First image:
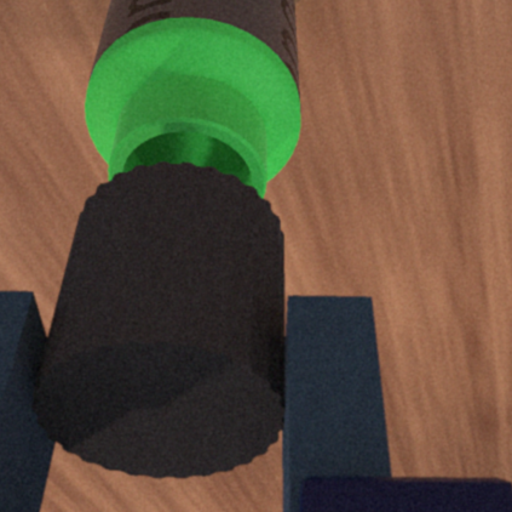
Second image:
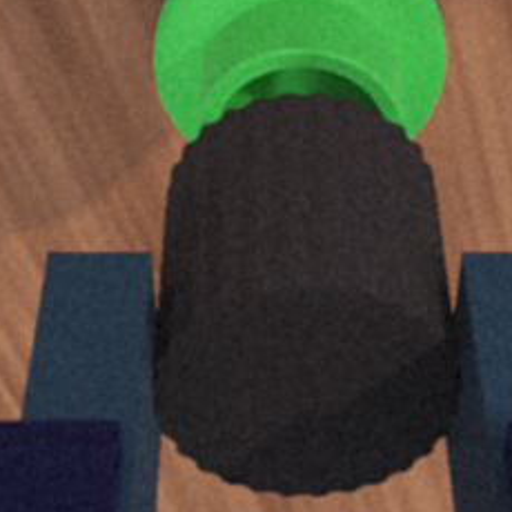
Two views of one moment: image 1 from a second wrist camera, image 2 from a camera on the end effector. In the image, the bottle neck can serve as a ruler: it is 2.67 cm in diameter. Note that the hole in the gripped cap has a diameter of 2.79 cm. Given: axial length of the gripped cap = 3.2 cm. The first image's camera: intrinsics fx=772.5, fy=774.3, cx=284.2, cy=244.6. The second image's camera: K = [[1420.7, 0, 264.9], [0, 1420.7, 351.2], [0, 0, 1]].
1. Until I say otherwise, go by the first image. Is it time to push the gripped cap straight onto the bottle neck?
Yes. It's lined up and straight, so push it straight on.
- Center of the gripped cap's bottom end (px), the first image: [182, 241]
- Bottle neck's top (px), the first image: [187, 183]
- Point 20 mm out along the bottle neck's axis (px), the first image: [178, 272]
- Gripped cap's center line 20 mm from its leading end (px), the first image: [169, 343]
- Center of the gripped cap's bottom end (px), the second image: [301, 204]
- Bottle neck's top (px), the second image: [300, 140]
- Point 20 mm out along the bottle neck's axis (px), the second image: [301, 243]
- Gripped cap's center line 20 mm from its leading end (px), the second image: [304, 320]
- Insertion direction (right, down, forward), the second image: [0.01, -0.70, 0.71]
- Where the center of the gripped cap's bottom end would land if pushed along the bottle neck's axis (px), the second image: [300, 138]
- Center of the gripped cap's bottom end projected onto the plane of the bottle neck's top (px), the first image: [187, 184]

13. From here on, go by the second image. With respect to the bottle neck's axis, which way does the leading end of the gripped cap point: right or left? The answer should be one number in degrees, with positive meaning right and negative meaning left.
-1
